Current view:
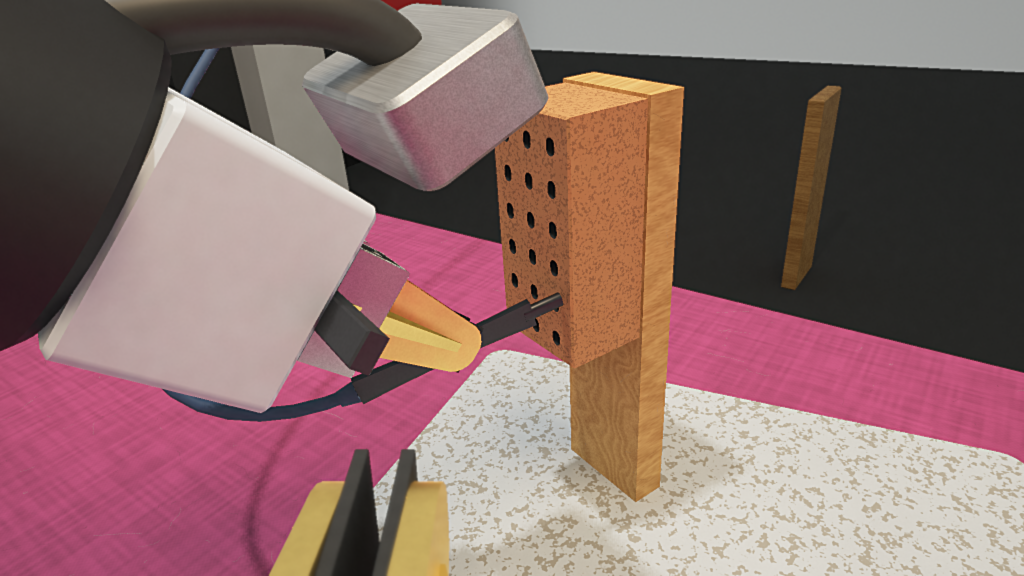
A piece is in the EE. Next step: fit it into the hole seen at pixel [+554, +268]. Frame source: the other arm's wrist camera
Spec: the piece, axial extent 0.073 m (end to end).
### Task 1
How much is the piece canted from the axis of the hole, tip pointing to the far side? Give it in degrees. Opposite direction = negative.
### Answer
-20.1

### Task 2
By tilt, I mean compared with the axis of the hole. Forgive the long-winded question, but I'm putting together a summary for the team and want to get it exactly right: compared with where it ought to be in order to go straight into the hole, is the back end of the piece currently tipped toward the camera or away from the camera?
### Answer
Away
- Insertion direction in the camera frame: [0.81, -0.31, 0.49]

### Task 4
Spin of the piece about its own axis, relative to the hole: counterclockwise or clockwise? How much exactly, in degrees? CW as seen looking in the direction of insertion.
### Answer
Unclear from this view: somewhere between 6.0° clockwise and 21.0° counterclockwise. A closer look or another angle would help.
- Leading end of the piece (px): [560, 298]

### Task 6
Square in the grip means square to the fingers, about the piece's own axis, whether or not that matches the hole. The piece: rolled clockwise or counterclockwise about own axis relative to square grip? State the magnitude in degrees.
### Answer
Hard to tell from this view: somewhere between 15.0° clockwise and 13.0° counterclockwise. A closer look or another angle would help.
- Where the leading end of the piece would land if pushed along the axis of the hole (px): [563, 297]

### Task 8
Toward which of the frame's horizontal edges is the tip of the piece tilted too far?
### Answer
Toward the top edge

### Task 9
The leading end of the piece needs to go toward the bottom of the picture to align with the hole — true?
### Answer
No

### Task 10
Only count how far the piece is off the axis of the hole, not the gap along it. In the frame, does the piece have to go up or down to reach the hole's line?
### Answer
It has to go up in the frame.
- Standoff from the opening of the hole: 1 mm
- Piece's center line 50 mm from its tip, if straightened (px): [430, 352]

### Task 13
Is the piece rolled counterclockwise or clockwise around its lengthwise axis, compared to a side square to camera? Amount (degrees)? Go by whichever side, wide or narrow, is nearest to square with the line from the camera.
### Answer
Hard to tell from this view: probably between 60.0° clockwise and 32.0° clockwise. A closer look or another angle would help.
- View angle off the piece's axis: 77.3°
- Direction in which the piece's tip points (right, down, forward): [0.90, -0.40, 0.16]
